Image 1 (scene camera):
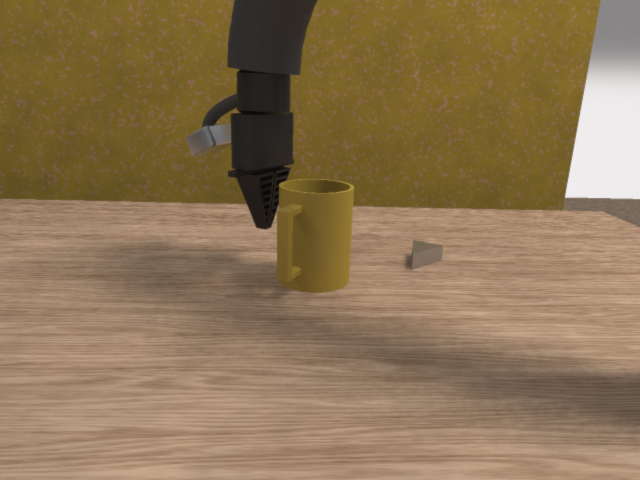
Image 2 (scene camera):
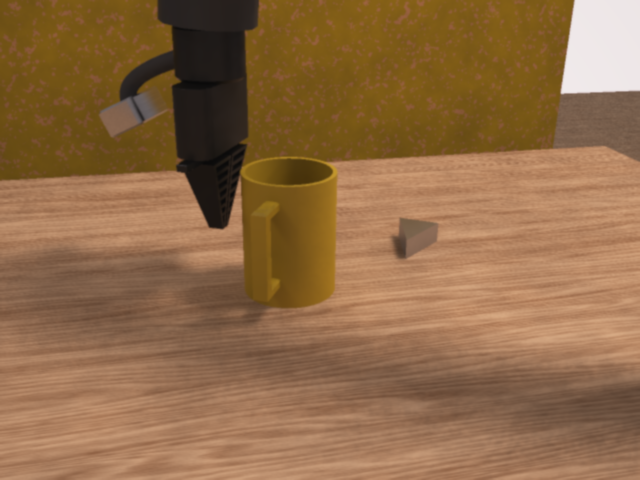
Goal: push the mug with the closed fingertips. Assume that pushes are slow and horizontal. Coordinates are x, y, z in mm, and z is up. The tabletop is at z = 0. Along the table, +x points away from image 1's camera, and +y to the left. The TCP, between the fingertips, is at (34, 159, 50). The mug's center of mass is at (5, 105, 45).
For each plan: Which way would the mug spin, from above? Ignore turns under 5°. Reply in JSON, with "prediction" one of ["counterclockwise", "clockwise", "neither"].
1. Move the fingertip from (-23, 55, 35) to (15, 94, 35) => {"prediction": "counterclockwise"}
